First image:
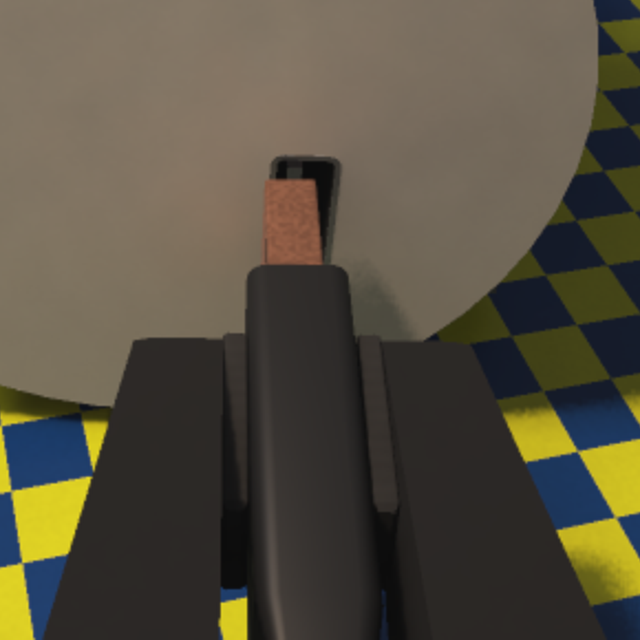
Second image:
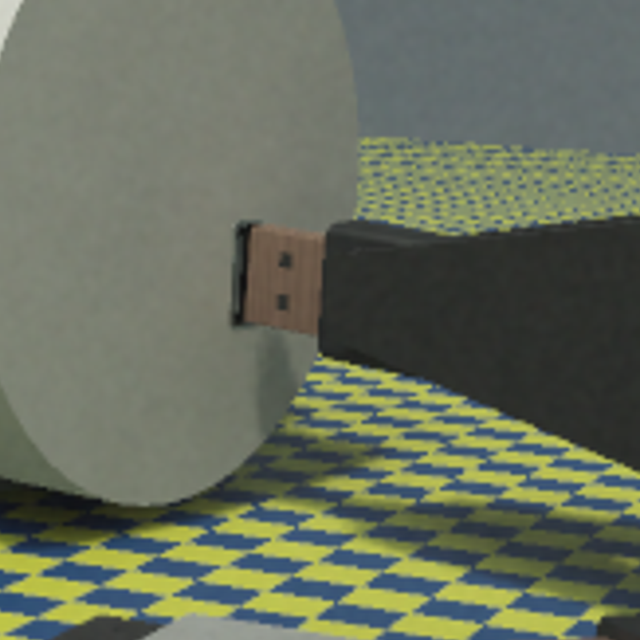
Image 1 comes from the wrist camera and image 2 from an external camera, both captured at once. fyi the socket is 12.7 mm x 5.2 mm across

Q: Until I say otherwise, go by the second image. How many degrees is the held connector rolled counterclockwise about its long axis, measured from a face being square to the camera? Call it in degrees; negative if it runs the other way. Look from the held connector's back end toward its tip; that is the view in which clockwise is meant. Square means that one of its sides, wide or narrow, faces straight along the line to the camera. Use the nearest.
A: 12
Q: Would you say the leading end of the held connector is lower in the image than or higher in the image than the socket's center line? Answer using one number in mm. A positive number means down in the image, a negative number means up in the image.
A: -0.5
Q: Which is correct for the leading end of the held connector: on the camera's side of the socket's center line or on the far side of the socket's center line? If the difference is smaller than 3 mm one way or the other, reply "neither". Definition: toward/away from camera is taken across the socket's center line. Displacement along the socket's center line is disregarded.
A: neither
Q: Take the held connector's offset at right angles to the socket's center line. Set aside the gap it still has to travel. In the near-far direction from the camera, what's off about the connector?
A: It's too near the camera.
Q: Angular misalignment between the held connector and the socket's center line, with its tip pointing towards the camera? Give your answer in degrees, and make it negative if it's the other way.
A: 1
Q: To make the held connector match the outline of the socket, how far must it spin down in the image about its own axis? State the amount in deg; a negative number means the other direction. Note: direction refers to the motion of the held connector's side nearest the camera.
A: -2
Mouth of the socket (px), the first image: (301, 214)
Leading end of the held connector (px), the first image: (287, 226)
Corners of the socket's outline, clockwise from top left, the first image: (277, 159), (335, 161), (323, 266), (268, 264)
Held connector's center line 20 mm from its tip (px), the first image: (298, 409)
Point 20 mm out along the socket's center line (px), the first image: (310, 382)
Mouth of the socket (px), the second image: (246, 274)
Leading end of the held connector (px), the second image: (256, 272)
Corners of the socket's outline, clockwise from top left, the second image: (236, 225), (260, 223), (256, 323), (232, 326)
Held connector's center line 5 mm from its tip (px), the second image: (290, 278)
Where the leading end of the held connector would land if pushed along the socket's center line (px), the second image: (240, 270)
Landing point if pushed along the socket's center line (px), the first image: (286, 208)
